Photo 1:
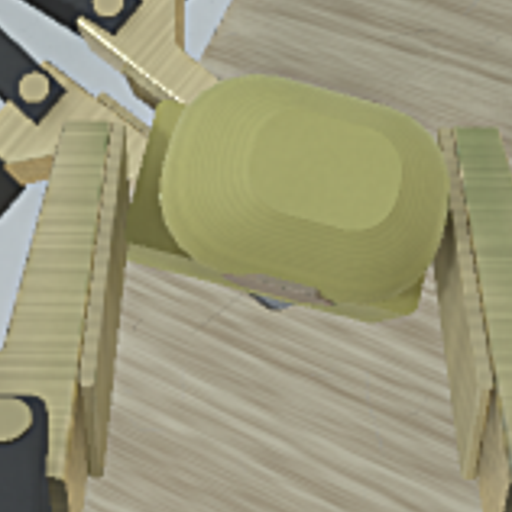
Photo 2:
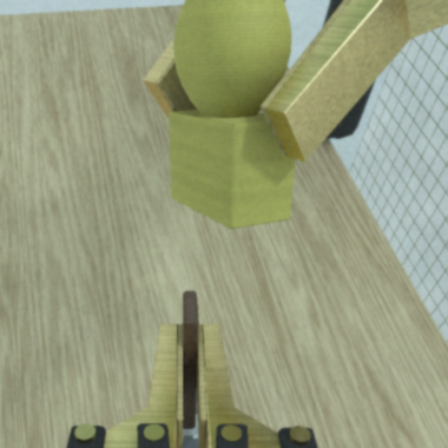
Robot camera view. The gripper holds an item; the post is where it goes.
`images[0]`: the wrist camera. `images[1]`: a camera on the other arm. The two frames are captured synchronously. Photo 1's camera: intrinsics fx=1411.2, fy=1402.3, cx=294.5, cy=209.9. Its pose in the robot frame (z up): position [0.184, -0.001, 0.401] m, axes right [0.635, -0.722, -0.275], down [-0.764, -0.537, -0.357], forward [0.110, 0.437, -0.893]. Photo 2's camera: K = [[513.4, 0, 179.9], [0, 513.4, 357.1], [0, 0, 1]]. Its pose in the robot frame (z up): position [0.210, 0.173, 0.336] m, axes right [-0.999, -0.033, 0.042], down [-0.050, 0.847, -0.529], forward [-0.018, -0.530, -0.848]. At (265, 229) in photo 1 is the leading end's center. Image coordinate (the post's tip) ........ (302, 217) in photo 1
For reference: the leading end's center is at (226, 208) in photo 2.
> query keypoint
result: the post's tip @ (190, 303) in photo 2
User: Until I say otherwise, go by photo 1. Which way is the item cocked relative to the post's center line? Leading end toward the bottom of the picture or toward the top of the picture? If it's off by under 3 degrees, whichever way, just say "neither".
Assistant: neither
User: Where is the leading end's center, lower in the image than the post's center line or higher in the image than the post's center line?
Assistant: Lower
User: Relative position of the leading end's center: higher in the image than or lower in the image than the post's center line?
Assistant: Lower
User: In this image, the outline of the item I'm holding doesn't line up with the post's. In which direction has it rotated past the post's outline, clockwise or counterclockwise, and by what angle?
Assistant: Counterclockwise, 25°.
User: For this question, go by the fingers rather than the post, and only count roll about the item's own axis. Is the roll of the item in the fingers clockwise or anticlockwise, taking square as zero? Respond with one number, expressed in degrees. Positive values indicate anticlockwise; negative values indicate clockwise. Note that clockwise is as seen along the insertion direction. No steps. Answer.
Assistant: -14
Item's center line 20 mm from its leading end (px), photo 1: (286, 208)
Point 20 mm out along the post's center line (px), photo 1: (321, 203)
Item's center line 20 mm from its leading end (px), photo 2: (228, 118)
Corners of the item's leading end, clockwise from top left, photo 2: (169, 198), (222, 191), (292, 219), (230, 229)
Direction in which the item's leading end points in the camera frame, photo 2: [0.02, 0.86, 0.51]
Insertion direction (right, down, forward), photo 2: [-0.01, 0.86, 0.51]
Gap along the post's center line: 27.3 mm
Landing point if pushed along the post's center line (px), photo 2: (220, 309)
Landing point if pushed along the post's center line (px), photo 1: (246, 245)
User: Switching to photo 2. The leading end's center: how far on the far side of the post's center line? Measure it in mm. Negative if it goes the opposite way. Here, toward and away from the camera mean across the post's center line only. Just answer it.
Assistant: -3.1
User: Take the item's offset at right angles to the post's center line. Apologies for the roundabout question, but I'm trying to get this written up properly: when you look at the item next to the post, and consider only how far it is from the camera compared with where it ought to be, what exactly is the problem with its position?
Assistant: It's too close to the camera
